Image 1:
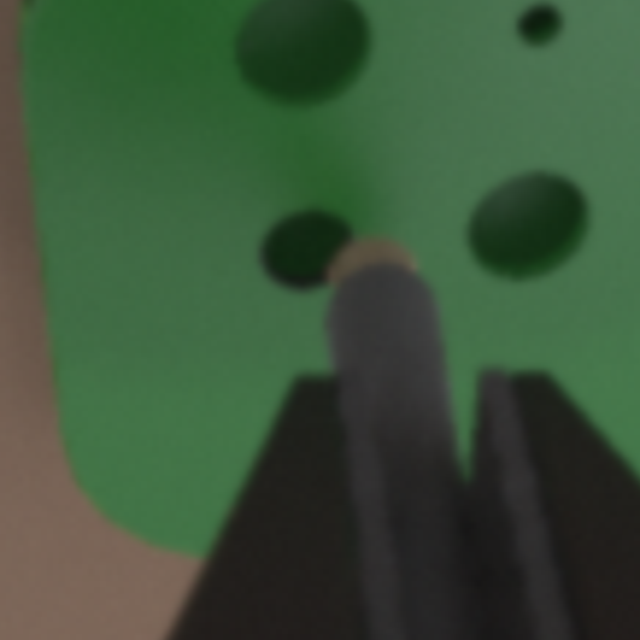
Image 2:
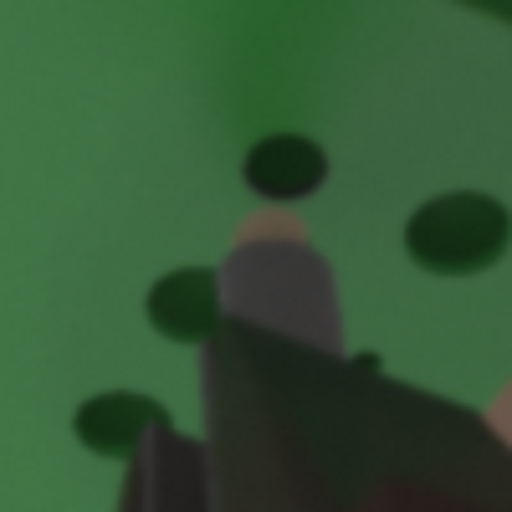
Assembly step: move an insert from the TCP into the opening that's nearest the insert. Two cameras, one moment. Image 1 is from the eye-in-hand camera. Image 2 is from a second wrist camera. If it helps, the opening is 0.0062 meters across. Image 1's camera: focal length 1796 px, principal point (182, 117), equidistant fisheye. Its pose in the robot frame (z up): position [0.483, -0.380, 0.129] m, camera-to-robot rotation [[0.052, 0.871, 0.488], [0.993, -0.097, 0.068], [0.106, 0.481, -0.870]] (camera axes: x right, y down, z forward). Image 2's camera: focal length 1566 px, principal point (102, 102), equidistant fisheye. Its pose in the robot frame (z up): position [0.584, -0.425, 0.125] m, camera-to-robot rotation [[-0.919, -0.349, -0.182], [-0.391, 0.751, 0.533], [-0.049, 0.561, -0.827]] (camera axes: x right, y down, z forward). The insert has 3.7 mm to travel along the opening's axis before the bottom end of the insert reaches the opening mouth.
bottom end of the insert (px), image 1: (373, 271)
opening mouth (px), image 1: (307, 251)
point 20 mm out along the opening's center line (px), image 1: (365, 442)
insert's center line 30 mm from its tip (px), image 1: (425, 596)
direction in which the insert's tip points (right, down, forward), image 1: [0.00, -0.48, 0.88]
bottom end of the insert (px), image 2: (270, 237)
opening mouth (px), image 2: (285, 168)
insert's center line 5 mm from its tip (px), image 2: (276, 276)
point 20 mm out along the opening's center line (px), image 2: (298, 353)
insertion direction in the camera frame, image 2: [0.05, -0.56, 0.83]
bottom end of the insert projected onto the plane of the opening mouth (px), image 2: (268, 206)
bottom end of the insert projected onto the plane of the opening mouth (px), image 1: (362, 239)
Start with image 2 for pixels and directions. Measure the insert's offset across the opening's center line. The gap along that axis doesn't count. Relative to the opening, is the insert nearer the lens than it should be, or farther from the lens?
Farther
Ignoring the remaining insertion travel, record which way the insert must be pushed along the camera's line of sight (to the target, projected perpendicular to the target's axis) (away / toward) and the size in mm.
Toward, 3 mm
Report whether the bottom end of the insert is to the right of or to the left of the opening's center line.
left
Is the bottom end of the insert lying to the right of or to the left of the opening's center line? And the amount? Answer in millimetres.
left, 1 mm
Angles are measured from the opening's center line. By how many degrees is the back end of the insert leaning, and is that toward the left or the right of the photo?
3°, toward the right.
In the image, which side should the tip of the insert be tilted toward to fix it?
Right
